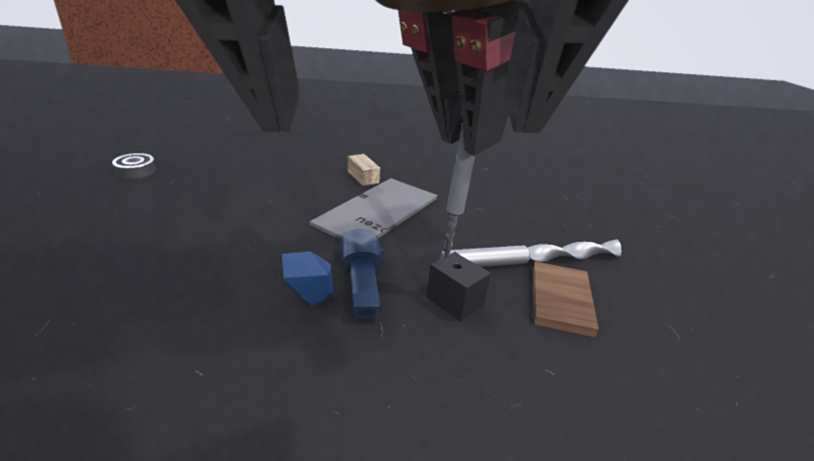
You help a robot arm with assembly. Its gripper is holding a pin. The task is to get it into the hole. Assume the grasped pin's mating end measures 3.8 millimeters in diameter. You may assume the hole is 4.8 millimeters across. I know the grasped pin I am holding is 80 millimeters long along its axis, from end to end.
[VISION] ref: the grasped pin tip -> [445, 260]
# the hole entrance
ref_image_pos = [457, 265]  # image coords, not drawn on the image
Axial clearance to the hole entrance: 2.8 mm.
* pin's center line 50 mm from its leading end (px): [462, 173]
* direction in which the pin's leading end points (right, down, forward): [-0.13, 0.88, 0.45]
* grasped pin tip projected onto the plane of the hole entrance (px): [444, 264]
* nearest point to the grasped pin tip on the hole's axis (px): [457, 261]
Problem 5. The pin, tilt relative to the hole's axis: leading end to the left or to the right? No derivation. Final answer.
left
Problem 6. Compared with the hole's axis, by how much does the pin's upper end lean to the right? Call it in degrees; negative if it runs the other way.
2
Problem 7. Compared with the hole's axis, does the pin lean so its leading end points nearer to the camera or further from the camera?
nearer
